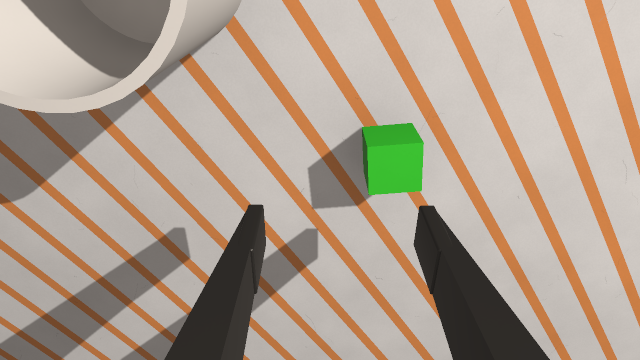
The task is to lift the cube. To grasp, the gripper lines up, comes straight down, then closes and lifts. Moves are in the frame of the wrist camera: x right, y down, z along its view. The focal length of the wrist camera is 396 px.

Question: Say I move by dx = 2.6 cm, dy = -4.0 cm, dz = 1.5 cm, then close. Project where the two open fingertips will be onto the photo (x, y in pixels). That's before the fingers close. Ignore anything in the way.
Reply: [327, 133] and [466, 134]

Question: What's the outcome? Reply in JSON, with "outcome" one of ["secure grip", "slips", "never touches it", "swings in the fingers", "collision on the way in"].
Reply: {"outcome": "secure grip"}
